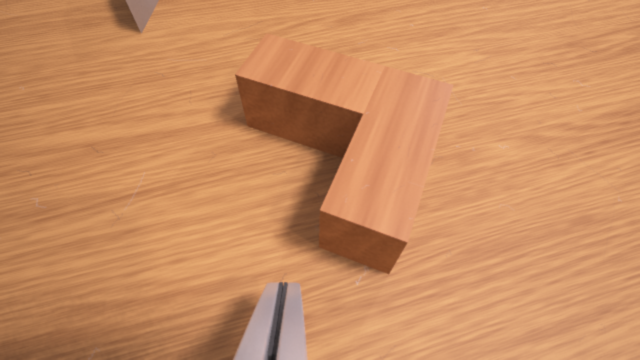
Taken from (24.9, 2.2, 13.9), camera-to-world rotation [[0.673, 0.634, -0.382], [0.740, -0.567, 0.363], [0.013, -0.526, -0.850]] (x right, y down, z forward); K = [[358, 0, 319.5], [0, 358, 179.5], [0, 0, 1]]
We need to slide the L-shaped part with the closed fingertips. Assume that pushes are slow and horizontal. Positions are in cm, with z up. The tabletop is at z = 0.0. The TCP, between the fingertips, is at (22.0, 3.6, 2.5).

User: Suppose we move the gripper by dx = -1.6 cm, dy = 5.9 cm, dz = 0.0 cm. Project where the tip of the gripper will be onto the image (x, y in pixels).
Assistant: (374, 155)

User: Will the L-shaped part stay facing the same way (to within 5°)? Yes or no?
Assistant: No
